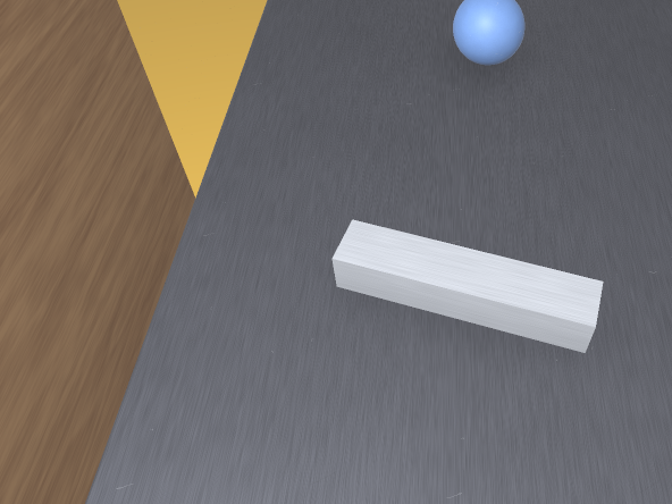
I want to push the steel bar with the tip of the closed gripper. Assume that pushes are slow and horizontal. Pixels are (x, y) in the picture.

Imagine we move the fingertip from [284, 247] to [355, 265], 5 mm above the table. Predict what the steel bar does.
It slides along with almost no turn.
